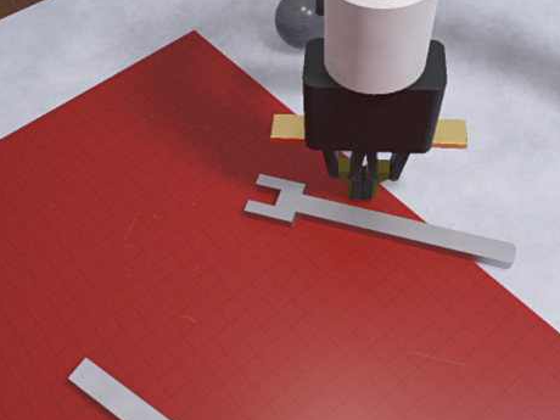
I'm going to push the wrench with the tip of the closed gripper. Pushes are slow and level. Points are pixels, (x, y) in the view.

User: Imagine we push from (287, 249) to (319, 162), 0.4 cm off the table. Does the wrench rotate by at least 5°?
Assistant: Yes
